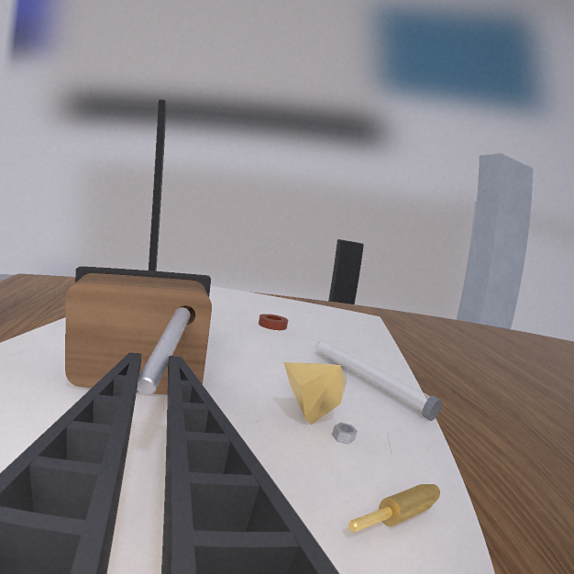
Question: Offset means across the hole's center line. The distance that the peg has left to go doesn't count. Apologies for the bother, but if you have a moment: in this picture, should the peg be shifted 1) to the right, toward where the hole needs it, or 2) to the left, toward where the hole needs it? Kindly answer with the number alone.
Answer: 1
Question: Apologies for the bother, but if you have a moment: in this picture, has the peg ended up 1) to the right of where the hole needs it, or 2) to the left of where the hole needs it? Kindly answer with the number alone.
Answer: 2
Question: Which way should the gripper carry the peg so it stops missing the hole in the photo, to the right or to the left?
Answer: It should carry it to the right.
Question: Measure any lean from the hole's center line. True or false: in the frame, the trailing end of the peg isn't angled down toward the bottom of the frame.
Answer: False
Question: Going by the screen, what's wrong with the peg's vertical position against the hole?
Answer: It's high
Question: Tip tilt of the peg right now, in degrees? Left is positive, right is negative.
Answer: -13°
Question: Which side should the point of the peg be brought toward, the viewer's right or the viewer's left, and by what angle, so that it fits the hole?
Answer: The viewer's left, 13°
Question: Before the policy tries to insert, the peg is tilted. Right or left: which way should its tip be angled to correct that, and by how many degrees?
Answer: Left, 13 degrees
